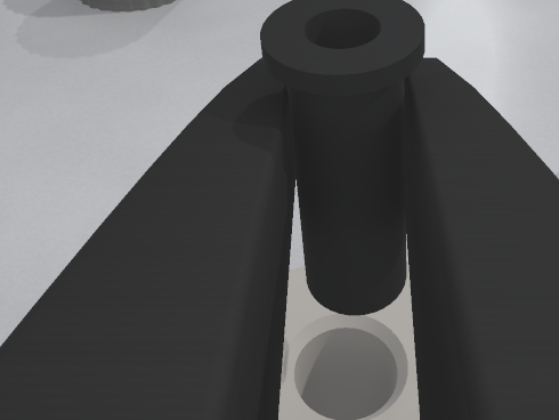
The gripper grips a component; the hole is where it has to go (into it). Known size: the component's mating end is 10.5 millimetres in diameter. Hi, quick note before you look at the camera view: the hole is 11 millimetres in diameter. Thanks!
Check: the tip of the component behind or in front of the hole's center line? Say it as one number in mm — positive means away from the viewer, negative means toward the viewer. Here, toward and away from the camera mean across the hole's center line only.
3
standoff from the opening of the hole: 10 mm
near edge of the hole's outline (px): x=345, y=413
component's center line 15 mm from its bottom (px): x=349, y=160
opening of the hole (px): x=345, y=364

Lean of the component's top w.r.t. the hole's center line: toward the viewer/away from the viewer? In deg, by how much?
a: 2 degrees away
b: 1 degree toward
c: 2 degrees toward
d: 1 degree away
c

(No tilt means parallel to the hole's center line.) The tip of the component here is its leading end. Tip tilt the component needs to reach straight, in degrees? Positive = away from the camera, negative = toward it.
-2°
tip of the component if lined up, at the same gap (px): x=345, y=299

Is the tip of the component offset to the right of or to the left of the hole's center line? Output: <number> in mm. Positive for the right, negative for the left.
1

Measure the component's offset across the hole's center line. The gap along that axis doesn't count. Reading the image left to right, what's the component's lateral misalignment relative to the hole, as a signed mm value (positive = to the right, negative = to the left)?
+1 mm
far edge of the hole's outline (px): x=346, y=321
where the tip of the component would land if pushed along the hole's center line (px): x=355, y=336
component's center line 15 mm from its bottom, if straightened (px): x=356, y=157
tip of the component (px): x=356, y=272
